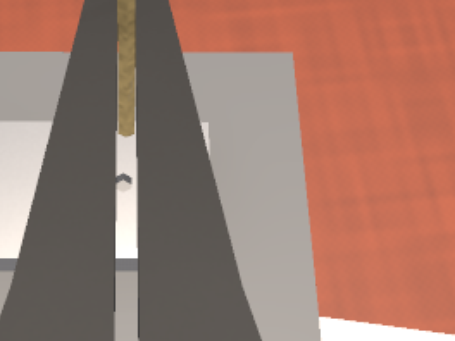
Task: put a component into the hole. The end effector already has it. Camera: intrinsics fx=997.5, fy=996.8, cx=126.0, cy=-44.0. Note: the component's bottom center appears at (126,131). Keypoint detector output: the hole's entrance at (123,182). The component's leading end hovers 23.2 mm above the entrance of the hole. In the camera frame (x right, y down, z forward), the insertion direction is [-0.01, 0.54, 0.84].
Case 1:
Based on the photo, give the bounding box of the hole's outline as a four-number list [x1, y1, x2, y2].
[114, 173, 132, 192]

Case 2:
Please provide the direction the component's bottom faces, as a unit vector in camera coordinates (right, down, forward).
[0.00, 0.79, 0.61]

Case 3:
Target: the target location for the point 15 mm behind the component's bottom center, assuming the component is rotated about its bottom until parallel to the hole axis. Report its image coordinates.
(127,93)

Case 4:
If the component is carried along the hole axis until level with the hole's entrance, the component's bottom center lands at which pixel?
(125,179)

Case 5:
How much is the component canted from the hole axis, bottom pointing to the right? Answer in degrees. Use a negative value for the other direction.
1

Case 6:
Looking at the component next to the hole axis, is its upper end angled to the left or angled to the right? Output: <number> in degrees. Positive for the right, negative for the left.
-1

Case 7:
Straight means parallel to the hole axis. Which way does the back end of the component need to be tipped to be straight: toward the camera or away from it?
The back end needs to be tipped toward the camera.

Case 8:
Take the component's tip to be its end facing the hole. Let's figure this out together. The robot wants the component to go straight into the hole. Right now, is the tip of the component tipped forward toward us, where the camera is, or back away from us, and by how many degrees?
Forward toward us, 20 degrees.

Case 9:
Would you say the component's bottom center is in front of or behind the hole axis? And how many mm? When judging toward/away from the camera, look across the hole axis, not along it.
0.6 mm behind
